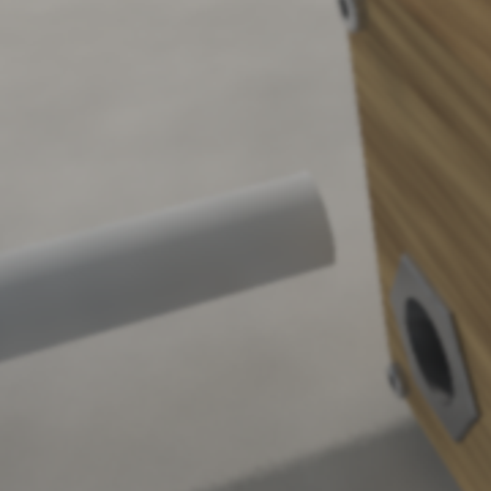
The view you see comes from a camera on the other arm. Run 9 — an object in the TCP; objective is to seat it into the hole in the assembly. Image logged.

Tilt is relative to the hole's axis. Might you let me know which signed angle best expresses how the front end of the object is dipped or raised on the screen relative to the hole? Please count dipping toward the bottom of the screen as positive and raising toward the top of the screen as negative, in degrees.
+2°

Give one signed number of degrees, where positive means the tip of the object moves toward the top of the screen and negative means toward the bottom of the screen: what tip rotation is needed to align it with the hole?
2

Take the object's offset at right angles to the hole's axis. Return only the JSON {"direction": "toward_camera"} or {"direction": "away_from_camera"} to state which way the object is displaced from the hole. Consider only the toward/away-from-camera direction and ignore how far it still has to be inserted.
{"direction": "away_from_camera"}

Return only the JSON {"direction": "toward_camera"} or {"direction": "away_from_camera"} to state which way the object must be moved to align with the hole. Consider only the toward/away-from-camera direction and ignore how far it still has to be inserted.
{"direction": "toward_camera"}

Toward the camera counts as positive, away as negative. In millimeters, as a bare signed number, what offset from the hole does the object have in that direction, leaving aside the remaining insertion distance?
-30.0

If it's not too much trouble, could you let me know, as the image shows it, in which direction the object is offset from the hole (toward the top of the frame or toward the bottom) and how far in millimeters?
Toward the top of the frame, 23.5 mm

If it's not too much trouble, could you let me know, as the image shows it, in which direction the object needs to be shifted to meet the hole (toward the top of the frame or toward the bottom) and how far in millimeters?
Toward the bottom of the frame, 23.5 mm
